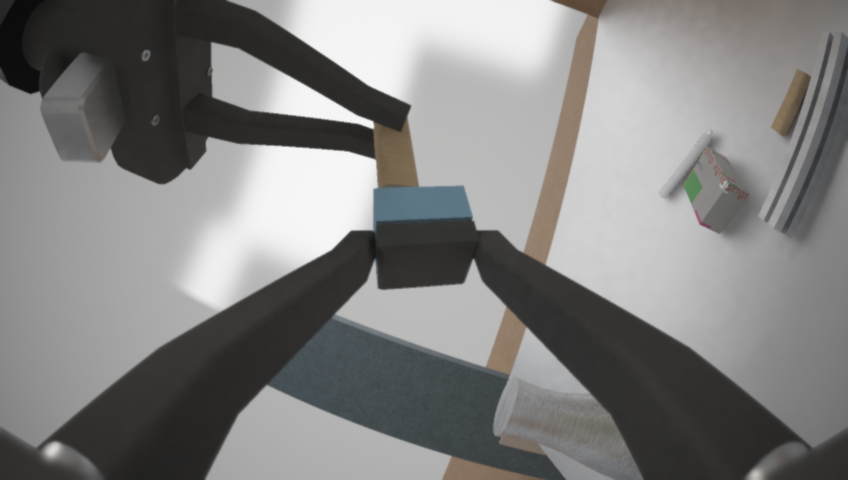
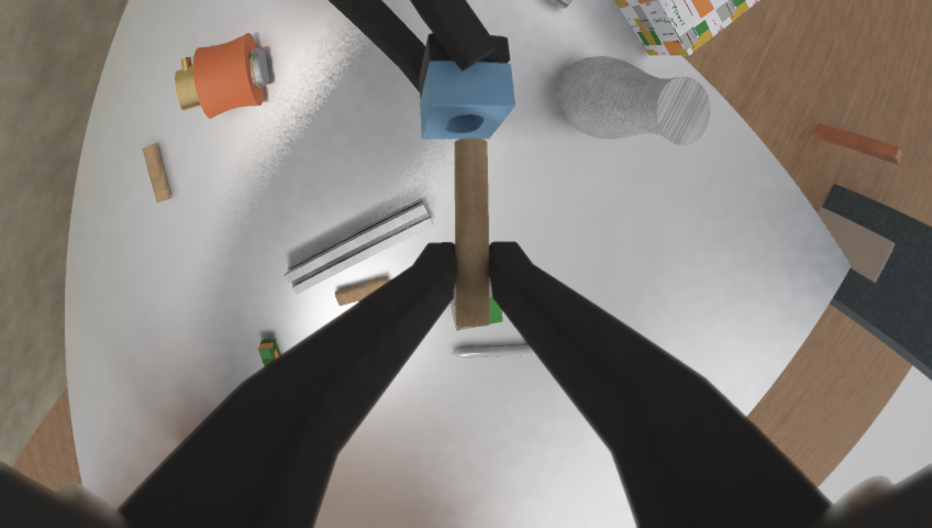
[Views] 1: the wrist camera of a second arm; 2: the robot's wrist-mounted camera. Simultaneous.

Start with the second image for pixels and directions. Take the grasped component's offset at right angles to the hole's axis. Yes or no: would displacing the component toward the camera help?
No
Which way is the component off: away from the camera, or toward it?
toward
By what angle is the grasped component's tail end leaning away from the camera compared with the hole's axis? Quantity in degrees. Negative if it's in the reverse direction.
0
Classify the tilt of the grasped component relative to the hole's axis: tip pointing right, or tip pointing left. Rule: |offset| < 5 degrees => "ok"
ok
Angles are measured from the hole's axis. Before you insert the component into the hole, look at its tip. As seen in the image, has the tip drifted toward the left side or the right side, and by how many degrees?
The right side, 3 degrees
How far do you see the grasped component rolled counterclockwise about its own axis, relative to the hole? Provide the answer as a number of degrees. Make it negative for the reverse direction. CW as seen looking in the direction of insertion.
14
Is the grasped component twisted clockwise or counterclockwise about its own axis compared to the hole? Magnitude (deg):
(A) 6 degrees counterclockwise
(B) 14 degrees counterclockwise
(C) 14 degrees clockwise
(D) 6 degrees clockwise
B
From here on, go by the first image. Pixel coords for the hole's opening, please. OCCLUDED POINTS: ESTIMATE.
[415, 210]
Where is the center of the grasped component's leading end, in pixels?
[399, 193]
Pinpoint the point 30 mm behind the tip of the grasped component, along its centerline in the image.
[392, 137]
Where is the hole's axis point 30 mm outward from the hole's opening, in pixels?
[405, 152]
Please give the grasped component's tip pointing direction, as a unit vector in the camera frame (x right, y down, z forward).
[0.13, 0.83, -0.55]
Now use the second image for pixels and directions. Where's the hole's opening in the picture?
[464, 124]
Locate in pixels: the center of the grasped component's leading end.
[471, 146]
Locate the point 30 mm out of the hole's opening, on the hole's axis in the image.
[471, 223]
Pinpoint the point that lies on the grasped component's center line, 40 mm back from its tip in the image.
[472, 287]
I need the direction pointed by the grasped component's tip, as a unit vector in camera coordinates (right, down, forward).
[-0.01, -1.00, 0.02]
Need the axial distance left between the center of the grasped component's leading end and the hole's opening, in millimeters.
8.3 mm
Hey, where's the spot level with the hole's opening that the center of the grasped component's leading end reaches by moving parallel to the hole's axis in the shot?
[469, 118]
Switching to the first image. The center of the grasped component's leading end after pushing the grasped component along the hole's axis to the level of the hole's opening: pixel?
[402, 211]
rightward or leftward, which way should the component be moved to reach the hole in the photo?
rightward
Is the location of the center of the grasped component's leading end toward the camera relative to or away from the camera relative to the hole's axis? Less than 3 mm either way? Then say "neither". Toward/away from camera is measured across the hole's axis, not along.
neither
